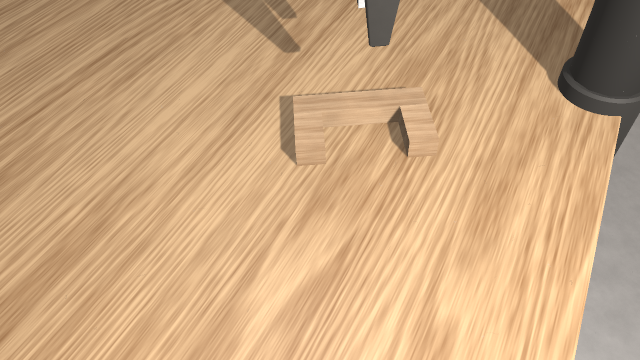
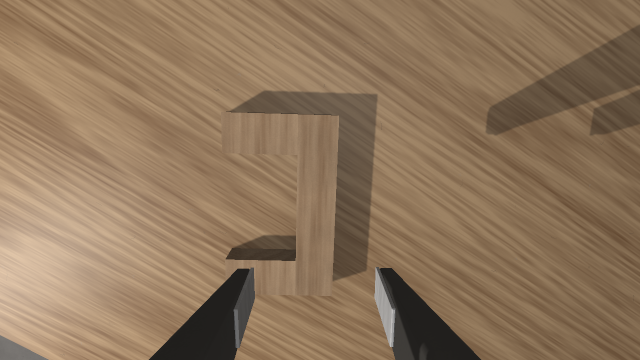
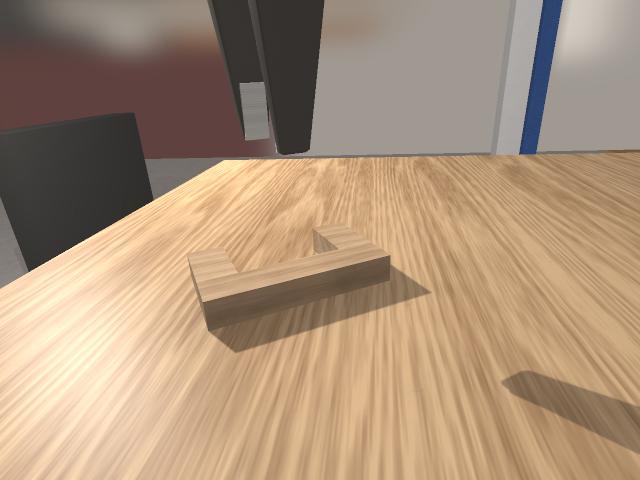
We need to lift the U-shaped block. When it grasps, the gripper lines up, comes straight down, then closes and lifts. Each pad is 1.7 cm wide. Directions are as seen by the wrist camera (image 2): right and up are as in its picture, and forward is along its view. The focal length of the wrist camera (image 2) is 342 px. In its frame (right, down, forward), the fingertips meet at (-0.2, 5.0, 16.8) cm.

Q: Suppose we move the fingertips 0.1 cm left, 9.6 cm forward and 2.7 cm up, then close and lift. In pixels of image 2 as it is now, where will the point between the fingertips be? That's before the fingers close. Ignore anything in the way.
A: (315, 210)

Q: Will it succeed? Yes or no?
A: Yes

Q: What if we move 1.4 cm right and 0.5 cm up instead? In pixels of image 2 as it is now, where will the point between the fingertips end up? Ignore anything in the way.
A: (342, 271)

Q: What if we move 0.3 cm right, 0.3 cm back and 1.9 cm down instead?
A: (320, 325)

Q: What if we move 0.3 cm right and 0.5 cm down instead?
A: (320, 293)
